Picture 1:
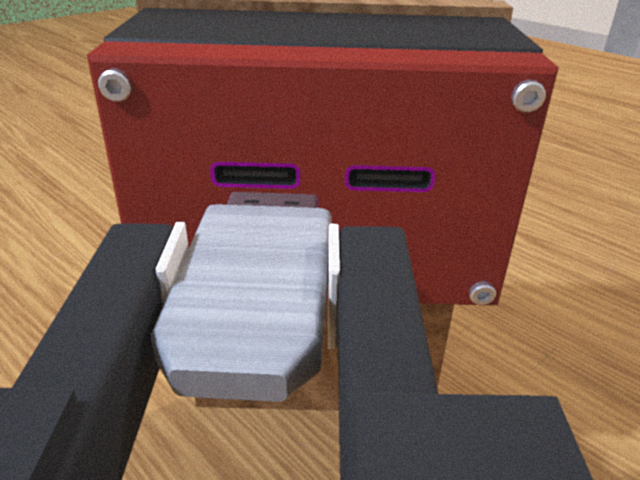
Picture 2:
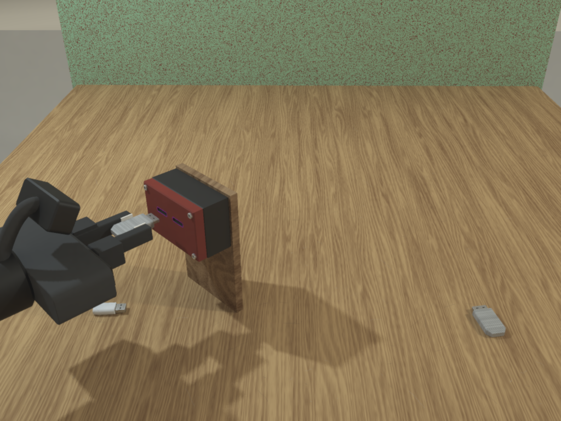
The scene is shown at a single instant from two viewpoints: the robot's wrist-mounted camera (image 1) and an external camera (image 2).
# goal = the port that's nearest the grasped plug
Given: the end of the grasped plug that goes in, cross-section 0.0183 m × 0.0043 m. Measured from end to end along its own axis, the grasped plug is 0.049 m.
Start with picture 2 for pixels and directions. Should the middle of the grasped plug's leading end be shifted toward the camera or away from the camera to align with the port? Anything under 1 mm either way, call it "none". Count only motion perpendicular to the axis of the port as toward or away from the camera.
away
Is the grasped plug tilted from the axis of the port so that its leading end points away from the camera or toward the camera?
toward
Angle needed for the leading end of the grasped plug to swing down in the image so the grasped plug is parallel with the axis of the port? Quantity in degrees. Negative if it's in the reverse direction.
-1
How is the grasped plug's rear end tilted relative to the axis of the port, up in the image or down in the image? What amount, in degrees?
up, 1°
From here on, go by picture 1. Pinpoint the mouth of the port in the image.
(255, 175)
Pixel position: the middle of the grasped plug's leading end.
(274, 201)
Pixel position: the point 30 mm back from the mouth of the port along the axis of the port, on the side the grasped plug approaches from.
(237, 250)
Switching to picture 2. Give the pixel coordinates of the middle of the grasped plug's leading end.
(155, 217)
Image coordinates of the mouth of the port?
(162, 211)
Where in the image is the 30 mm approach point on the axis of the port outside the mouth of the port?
(138, 221)
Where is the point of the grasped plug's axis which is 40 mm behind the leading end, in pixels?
(122, 230)
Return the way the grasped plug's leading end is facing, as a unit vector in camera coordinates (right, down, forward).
[0.75, -0.35, 0.56]
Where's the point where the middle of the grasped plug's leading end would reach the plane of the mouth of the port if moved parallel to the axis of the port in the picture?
(164, 213)
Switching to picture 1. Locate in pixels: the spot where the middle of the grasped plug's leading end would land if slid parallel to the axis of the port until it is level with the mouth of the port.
(279, 175)
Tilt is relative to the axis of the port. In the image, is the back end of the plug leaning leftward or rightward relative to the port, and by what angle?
Leftward, 2°
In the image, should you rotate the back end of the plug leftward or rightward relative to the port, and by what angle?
Rightward, 2°
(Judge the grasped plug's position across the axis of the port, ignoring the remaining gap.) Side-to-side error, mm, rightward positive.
5.2 mm
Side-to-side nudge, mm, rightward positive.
-5.2 mm
